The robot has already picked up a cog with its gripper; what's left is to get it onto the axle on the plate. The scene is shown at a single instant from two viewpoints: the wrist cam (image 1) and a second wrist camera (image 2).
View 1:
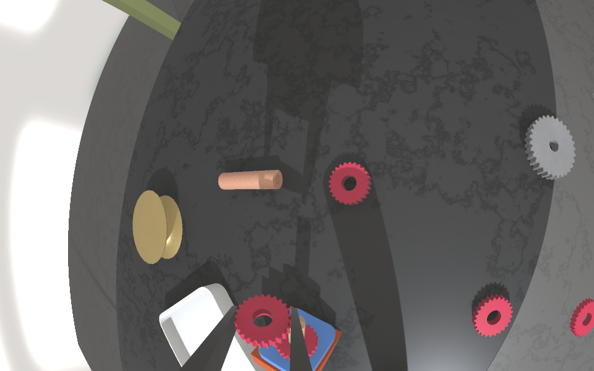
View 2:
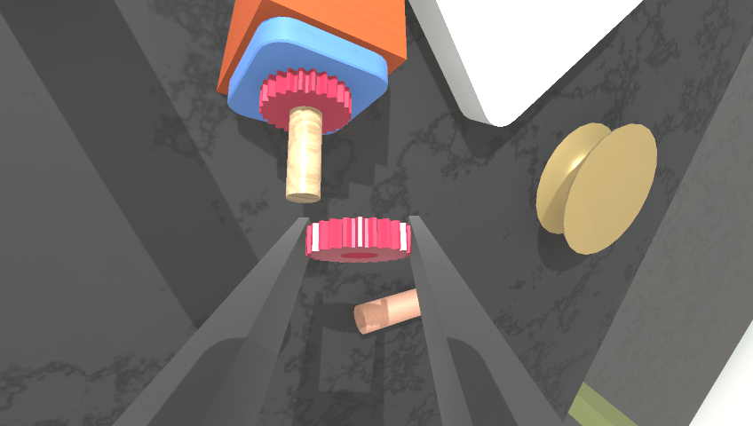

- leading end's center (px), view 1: [263, 323]
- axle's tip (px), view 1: [296, 322]
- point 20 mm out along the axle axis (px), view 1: [296, 309]
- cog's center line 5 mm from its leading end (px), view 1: [262, 320]
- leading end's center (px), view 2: [359, 229]
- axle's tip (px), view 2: [303, 198]
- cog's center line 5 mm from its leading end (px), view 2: [359, 244]
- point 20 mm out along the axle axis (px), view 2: [301, 254]
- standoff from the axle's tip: 13.3 mm
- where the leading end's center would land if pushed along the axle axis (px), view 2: [359, 190]
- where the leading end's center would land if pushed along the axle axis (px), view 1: [265, 331]

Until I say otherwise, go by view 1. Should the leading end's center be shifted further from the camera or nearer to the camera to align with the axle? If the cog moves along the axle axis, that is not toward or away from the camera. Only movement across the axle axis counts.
further

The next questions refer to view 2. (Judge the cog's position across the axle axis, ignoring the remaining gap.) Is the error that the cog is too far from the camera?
No

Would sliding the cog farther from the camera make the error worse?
No
